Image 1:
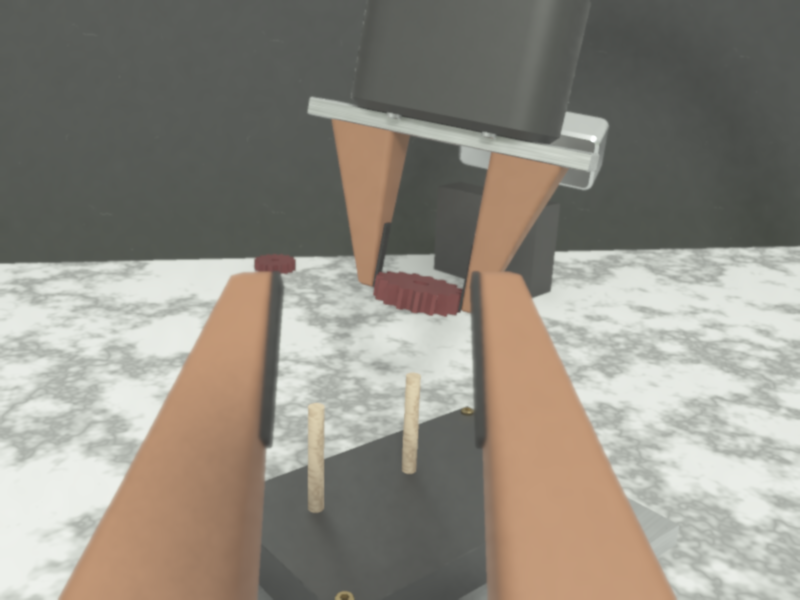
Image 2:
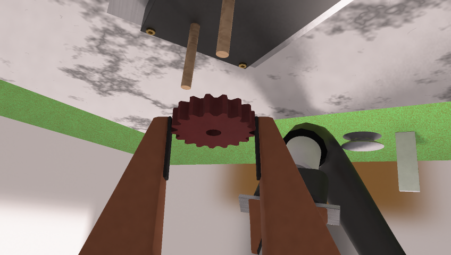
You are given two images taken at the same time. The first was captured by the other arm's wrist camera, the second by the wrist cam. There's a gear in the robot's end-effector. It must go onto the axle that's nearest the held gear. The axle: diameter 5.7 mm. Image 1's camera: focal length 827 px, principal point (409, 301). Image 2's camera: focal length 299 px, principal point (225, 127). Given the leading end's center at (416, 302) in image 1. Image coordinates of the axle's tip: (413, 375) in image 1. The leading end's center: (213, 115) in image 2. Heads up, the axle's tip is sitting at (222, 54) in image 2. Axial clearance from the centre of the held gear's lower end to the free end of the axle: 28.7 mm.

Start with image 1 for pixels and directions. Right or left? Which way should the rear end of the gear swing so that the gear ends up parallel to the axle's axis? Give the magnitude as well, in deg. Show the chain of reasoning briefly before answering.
Leading end at (416, 302)
10 mm back along its center line: (422, 276)
If it were straight, that would be at (418, 276)
The difference has a component of 4.0 px right
At about 2.76 px/mm, that's 4.0 / 2.76 = 1.4 mm
Its rear end leans asin(1.4 / 10) = 8° that way, so its leading end points left
=> Left, 8°
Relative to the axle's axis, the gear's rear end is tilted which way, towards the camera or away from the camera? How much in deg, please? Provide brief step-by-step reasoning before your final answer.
Leading end at (416, 302)
10 mm back along its center line: (422, 276)
If it were straight, that would be at (418, 276)
The difference has a component of 0.9 px away from the camera
At about 0.84 px/mm, that's 0.9 / 0.84 = 1.1 mm
Its rear end leans asin(1.1 / 10) = 6° that way, so its leading end points towards the camera
=> Away, 6°
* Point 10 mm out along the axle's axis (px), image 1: (414, 351)
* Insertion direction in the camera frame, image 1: [-0.04, 0.94, 0.34]
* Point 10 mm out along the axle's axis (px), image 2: (219, 75)
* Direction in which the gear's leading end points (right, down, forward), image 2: [0.00, -0.90, 0.43]
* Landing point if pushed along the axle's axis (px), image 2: (221, 52)
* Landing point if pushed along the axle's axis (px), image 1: (413, 374)
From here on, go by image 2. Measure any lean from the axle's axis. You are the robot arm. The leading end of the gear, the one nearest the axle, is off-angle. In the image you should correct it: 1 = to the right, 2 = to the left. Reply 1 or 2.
1
